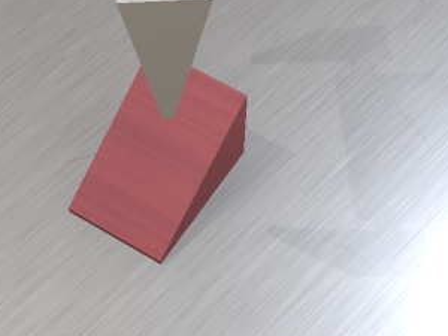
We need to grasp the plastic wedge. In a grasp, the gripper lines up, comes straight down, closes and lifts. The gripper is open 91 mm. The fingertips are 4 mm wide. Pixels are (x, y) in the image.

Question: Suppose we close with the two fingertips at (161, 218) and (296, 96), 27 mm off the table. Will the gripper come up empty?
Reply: Yes.
